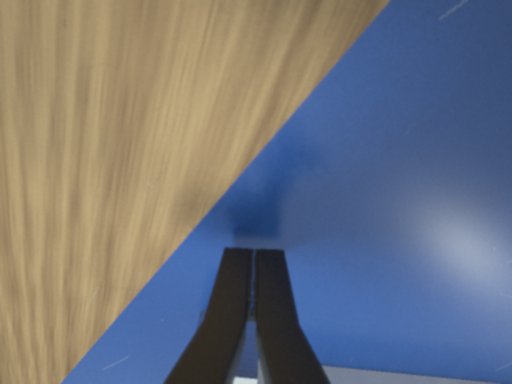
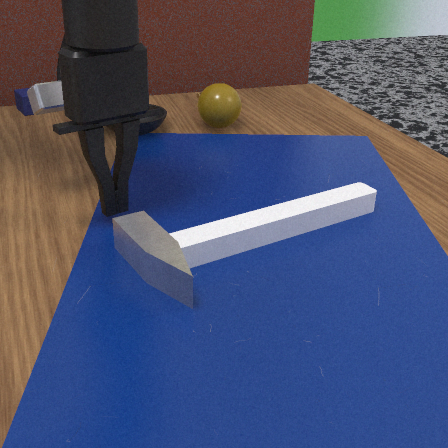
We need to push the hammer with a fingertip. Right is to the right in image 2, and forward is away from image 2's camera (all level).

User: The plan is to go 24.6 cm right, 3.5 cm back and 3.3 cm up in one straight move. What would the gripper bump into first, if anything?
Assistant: Nothing
